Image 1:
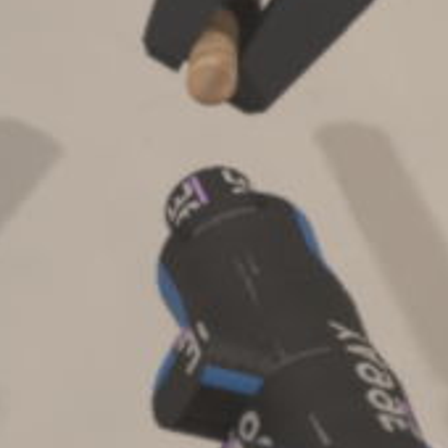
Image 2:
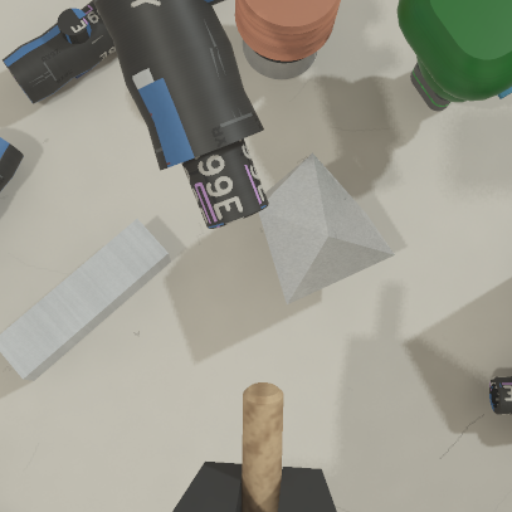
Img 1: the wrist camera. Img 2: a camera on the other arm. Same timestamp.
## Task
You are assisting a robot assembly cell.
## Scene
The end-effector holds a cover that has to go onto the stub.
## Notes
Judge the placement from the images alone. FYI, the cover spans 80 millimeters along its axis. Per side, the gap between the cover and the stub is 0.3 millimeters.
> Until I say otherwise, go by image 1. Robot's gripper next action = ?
Swing the cover's rear end 15.7 degrees left and 17.4 degrees up in the image, pivoting on its leading end. Shift the cover 9.5 mm up in the image. Then slide it straight on.
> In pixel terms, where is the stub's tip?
(211, 82)
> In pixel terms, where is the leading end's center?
(209, 205)
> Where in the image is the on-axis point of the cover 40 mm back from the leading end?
(312, 416)
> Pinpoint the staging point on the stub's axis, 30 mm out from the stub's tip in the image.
(205, 133)
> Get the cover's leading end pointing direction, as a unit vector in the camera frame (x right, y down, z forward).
[-0.33, -0.45, 0.83]
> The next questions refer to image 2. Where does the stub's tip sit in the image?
(263, 389)
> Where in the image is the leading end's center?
(238, 217)
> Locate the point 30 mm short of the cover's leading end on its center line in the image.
(172, 49)
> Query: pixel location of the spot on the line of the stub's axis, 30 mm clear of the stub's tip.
(266, 215)
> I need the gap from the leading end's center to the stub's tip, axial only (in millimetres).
27.4 mm
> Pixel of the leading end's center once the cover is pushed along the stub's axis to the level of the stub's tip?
(237, 366)
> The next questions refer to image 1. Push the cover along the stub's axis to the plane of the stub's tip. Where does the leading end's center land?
(214, 151)
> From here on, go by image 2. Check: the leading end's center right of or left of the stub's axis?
left
